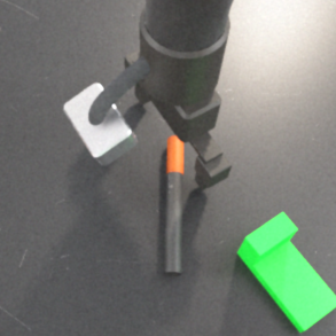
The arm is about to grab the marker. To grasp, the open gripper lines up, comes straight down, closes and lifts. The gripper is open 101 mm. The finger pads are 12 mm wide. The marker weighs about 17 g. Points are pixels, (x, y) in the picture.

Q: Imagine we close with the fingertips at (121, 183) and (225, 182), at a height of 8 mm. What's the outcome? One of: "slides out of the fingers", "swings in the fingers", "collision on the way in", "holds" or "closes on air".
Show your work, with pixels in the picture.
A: Way in: clear.
The fingers overlap it by 9 mm from their tips.
Width at the pads: 15 mm
Once gripped, the pads press on it head-on.
Weight: about 17 g
Center of mass: (174, 202), 21 mm horizontally from the middle of where it's gripped
The pads can hold that.
Answer: holds
